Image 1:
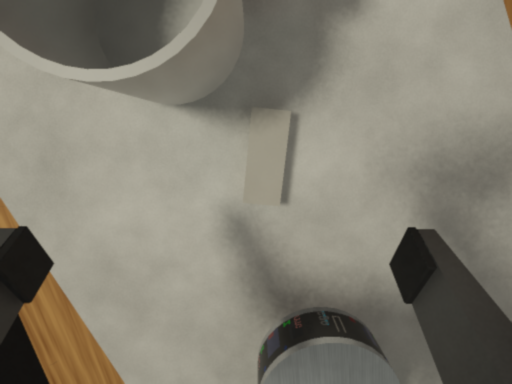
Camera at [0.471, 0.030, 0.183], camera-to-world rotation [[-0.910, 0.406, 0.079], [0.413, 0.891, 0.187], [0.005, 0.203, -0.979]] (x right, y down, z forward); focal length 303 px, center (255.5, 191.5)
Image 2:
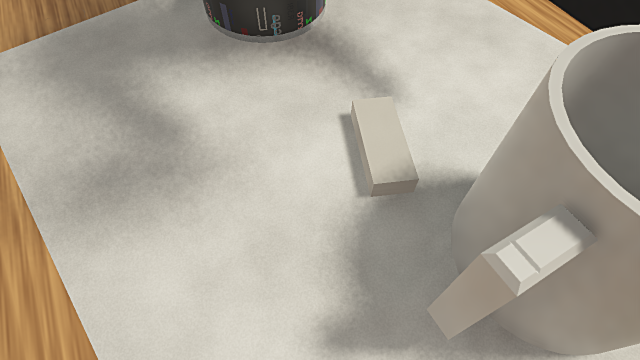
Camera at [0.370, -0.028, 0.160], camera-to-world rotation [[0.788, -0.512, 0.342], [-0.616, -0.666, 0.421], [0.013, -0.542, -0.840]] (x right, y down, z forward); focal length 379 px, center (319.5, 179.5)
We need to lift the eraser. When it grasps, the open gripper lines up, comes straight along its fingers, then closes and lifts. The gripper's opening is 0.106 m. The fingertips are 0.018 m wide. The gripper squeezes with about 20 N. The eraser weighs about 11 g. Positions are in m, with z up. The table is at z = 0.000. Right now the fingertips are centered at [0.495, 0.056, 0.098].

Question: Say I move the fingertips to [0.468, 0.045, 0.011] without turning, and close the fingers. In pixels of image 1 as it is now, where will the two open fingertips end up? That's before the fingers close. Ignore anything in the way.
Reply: [178, 151] and [365, 152]

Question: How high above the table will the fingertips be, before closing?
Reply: 0.011 m

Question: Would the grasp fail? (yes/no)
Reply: no
